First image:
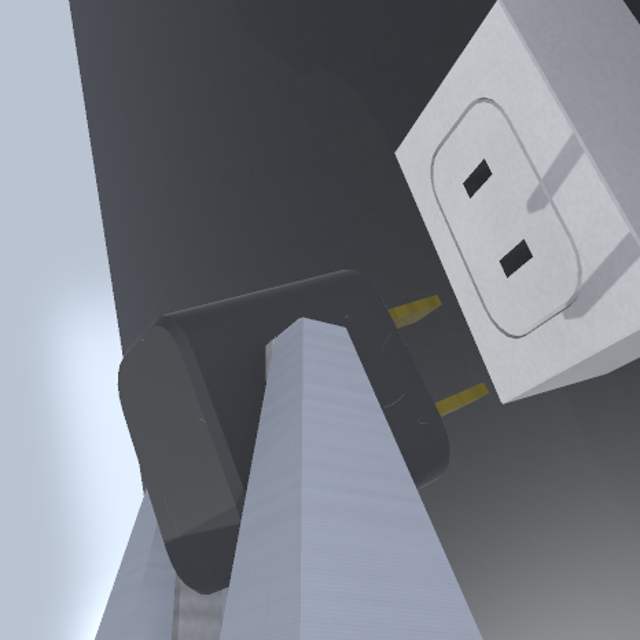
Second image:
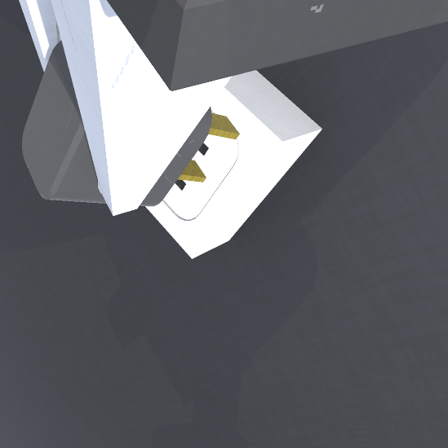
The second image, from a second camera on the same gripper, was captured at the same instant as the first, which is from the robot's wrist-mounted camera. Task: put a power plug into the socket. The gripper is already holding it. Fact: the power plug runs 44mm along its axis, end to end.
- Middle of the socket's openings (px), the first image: (495, 217)
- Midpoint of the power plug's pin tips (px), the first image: (449, 350)
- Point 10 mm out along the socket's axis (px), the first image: (434, 229)
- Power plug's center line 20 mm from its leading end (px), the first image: (344, 390)
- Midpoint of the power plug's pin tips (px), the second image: (215, 150)
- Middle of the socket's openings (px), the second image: (186, 161)
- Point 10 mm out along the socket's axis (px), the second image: (162, 168)
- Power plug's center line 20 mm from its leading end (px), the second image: (151, 139)
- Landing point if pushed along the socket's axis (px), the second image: (238, 143)
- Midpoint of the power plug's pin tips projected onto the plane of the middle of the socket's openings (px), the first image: (506, 335)

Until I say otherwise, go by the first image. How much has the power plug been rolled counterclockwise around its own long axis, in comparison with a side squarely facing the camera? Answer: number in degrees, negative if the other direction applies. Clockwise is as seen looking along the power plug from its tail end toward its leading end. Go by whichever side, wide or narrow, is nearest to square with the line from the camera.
7

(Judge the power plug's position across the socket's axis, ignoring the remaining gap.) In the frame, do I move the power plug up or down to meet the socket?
up

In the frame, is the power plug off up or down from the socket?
down

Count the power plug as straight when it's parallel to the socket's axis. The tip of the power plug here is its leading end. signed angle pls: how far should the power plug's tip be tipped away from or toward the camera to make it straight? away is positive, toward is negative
-18°

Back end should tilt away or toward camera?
away

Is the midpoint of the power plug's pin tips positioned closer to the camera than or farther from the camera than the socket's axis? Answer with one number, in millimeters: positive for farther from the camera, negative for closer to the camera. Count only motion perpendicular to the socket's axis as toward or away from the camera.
5.9

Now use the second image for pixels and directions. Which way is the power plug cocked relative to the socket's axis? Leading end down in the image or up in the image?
Down

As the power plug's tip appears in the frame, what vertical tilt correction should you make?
Tip tilted up
